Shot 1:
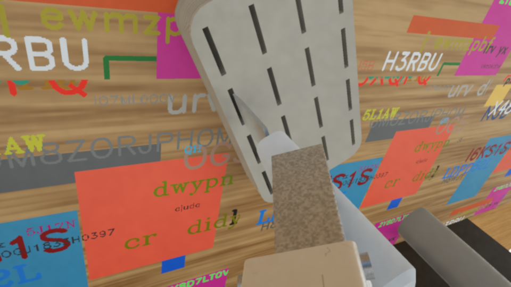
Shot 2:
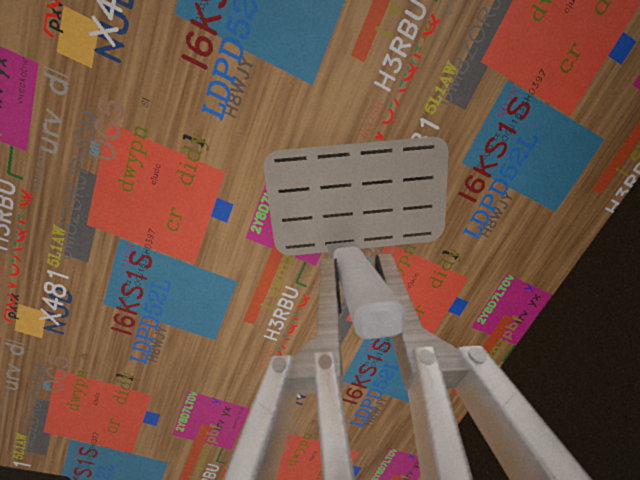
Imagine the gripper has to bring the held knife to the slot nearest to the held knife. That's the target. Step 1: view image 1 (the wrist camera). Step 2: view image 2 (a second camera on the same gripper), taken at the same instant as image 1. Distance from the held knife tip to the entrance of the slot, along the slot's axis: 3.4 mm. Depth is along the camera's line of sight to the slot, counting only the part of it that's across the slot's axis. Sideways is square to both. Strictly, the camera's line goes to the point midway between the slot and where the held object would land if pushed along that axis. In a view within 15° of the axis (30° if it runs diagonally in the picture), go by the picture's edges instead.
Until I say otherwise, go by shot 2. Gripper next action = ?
It's lined up and straight, so push it straight in.
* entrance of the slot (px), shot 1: (237, 107)
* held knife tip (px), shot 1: (240, 110)
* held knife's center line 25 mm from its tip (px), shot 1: (264, 139)
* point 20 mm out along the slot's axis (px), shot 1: (255, 129)
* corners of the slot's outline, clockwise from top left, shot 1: (227, 90), (232, 87), (246, 123), (242, 125)
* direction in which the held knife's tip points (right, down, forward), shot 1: [-0.44, -0.55, 0.72]
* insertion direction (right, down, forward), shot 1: [-0.44, -0.55, 0.71]
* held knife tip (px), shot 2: (340, 243)
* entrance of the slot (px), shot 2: (339, 242)
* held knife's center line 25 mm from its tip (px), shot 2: (345, 253)
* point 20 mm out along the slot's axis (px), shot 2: (343, 249)
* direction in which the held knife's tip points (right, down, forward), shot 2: [-0.05, -0.25, 0.97]
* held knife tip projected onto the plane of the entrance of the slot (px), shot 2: (339, 242)
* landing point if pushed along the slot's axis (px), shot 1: (237, 107)
